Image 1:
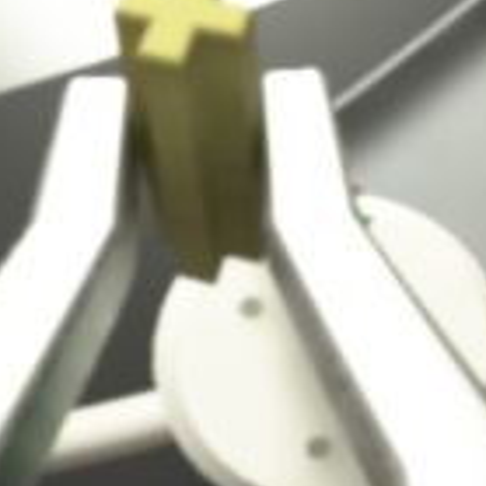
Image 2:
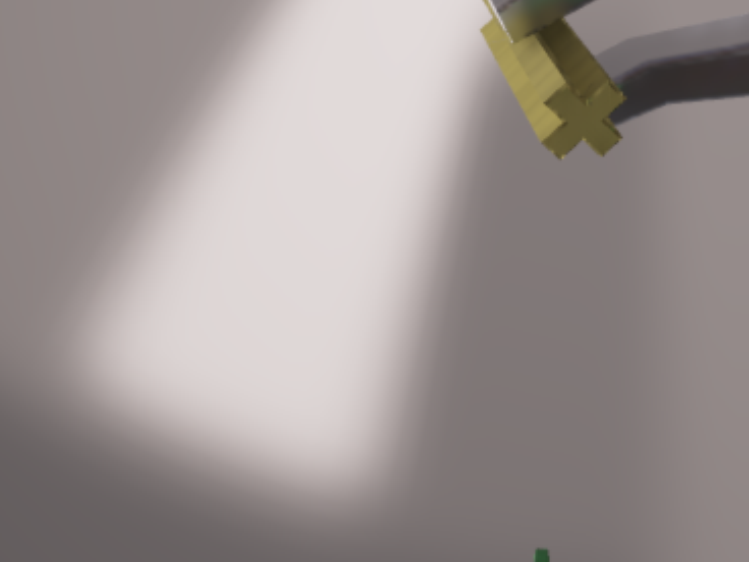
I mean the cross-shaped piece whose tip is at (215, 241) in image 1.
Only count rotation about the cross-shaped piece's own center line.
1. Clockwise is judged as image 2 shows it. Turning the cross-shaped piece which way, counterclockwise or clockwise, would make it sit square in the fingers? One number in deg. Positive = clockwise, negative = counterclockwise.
16.9
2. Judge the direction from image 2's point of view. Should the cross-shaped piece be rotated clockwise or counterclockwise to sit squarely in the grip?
Clockwise
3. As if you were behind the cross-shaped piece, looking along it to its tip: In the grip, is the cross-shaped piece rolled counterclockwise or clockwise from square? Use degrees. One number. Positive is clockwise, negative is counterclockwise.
16.9
